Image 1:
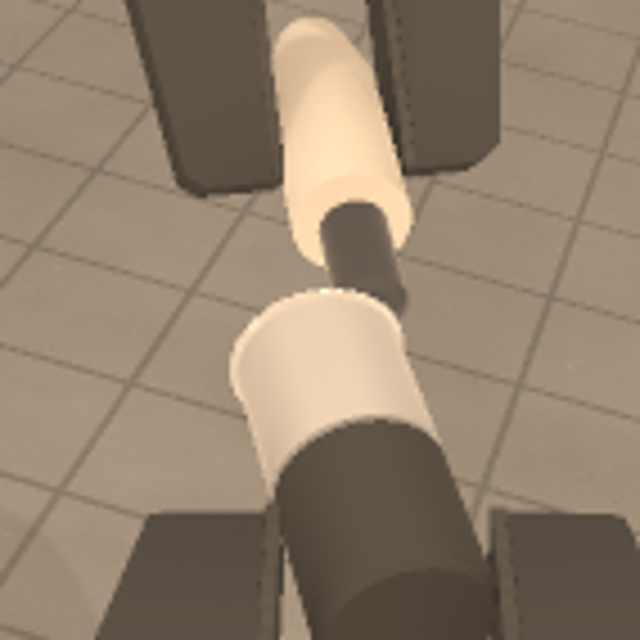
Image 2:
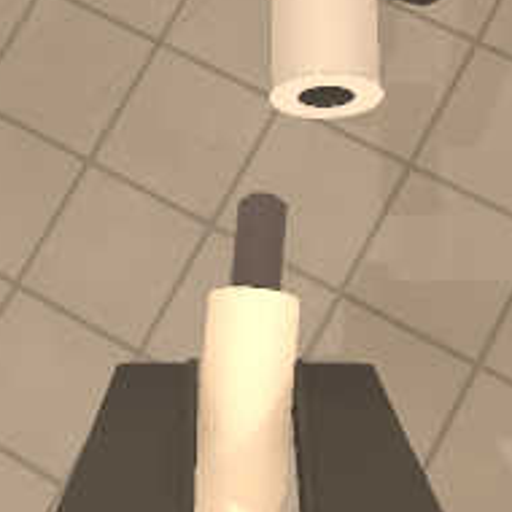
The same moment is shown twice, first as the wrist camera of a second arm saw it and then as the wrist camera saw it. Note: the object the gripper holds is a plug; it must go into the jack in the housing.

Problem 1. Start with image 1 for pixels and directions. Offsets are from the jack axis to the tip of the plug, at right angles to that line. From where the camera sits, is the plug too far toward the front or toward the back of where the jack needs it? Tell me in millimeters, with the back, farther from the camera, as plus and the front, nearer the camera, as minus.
+6 mm
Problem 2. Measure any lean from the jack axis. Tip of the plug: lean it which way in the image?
Right
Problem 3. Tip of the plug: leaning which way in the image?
Left
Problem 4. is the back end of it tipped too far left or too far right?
right
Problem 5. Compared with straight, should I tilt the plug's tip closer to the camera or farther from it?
Farther from the camera.
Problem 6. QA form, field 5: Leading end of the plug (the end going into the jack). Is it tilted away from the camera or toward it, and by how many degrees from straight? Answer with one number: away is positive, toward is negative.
-2°
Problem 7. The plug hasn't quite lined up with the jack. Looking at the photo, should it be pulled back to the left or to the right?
It should be pulled back to the left.
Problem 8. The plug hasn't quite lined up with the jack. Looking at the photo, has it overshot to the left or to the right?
It has overshot to the right.
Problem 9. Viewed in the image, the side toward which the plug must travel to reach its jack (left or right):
Left
